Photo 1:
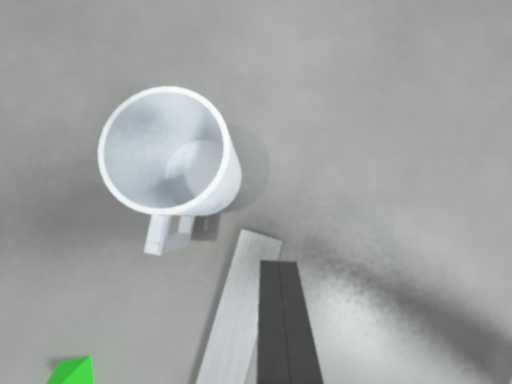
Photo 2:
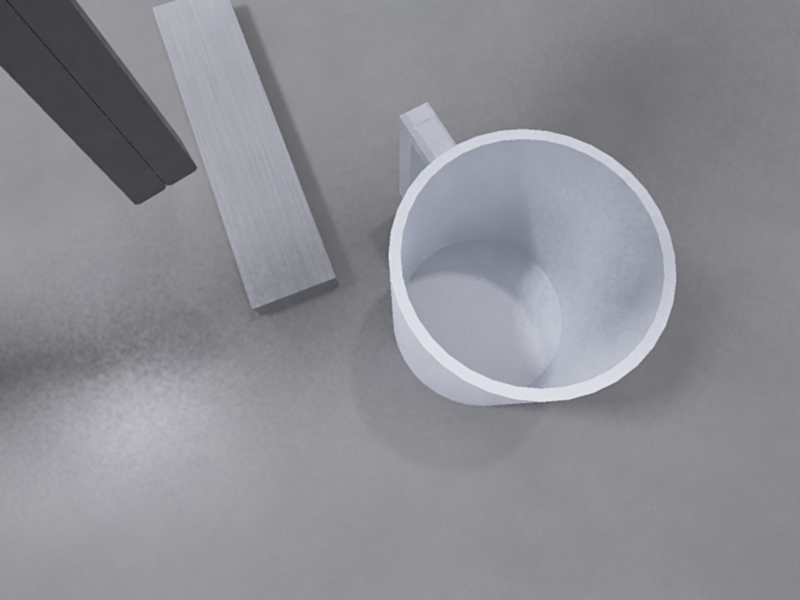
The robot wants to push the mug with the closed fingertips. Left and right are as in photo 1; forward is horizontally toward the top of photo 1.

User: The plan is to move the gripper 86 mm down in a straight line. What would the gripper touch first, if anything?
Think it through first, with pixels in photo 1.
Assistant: Path of the gripper's tip: (276, 276) to (268, 249)
Height above the table: 118 mm to 33 mm
Nothing is in the way.
Answer: Nothing
